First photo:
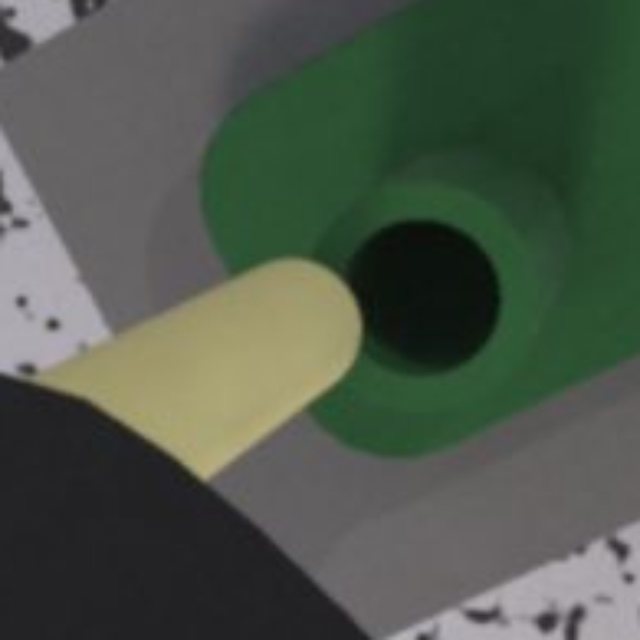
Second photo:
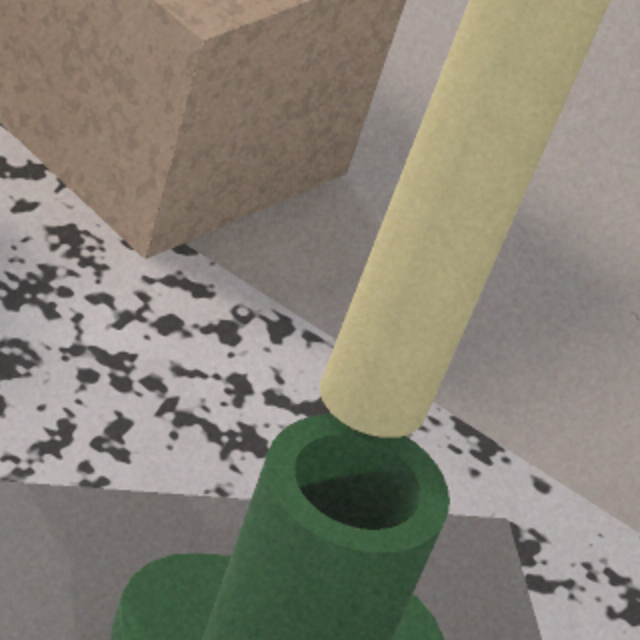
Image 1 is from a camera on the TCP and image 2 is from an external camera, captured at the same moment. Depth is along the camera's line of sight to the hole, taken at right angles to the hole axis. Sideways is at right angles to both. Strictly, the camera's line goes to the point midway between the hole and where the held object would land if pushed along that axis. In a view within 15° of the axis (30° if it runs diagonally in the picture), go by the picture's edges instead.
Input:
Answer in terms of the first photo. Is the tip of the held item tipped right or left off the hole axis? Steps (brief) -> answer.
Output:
Tip at [291, 327]
30 mm back along its center line: [199, 383]
If it were straight, that would be at [220, 389]
The difference has a component of 20.7 px left
At about 14.77 px/mm, that's 20.7 / 14.77 = 1.4 mm
Its rear end leans asin(1.4 / 30) = 3° that way, so its tip points right
Answer: Right
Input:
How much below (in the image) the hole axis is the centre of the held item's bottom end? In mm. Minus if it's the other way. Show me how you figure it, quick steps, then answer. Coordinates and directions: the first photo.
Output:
Tip at [291, 327], hole at [419, 298]
Gap along the axis ≈ 2.0 mm
Pushed straight in, it lands at [296, 324]
Its miss has a component of 31.6 px down in the image
Scale that way ≈ 12.77 px/mm
Offset = 31.6 / 12.77 = 2.5 mm
Answer: 2.5
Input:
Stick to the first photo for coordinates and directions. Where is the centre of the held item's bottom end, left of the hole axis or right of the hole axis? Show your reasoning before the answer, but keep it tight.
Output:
Tip at [291, 327], hole at [419, 298]
Gap along the axis ≈ 2.0 mm
Pushed straight in, it lands at [296, 324]
Its miss has a component of 123.0 px left
Scale that way ≈ 12.97 px/mm
Offset = 123.0 / 12.97 = 9.5 mm
Answer: Left
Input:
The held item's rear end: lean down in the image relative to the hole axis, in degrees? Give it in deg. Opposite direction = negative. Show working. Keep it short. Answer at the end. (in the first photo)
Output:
Tip at [291, 327]
30 mm back along its center line: [199, 383]
If it were straight, that would be at [220, 389]
The difference has a component of 4.8 px up in the image
At about 14.73 px/mm, that's 4.8 / 14.73 = 0.3 mm
Its rear end leans asin(0.3 / 30) = 1° that way, so its tip points down in the image
Answer: -1
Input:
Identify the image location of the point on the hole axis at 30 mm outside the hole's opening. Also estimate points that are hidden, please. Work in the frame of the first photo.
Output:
[367, 356]
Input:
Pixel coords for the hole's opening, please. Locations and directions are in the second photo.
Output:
[357, 481]
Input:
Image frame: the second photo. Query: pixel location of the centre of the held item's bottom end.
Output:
[372, 398]
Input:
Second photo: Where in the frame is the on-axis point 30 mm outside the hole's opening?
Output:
[445, 260]
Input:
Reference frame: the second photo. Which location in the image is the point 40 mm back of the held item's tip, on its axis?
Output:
[504, 82]
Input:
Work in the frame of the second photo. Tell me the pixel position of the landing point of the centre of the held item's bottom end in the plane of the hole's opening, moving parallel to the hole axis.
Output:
[367, 412]
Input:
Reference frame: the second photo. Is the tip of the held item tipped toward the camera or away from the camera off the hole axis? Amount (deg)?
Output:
Toward, 3°
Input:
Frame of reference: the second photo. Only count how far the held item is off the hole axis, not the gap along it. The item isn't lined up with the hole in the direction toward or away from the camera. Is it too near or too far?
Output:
Too far
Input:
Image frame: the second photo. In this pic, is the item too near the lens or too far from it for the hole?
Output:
Too far
